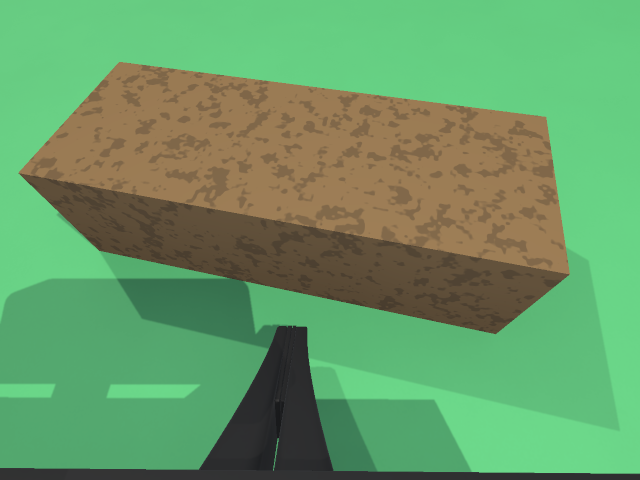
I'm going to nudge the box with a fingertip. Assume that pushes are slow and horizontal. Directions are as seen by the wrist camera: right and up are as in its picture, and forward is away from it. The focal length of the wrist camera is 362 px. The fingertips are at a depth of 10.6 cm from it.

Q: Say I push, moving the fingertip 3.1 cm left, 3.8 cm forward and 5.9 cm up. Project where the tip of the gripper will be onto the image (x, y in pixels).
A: (222, 164)

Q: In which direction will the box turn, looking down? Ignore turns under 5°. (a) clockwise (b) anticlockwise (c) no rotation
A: a
